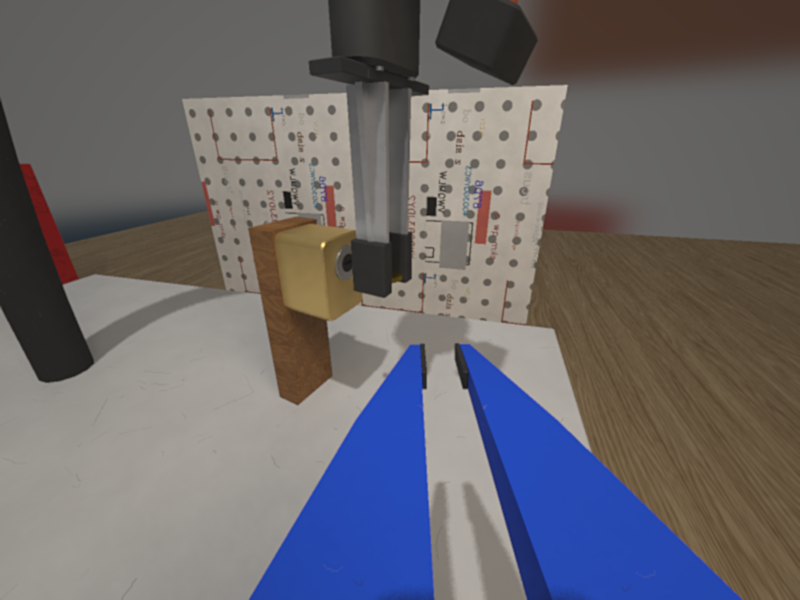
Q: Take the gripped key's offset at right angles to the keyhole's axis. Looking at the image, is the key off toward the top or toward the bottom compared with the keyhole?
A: It's off toward the bottom of the image.
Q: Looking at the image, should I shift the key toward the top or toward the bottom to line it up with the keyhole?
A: Shift it toward the top of the image.
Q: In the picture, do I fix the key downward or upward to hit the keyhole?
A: Fix it upward in the picture.
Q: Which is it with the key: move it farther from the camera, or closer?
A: Move it farther from the camera, 8.1 mm.
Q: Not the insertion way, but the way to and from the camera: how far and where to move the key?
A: 8.1 mm farther from the camera
